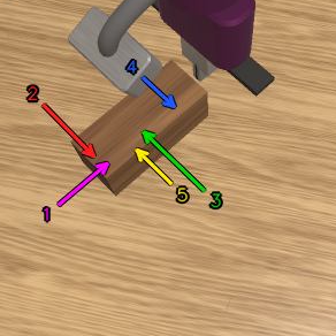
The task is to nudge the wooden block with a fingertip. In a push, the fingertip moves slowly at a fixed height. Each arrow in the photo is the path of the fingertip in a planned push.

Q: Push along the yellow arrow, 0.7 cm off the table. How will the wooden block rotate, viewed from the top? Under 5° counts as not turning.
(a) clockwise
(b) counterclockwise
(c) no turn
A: a
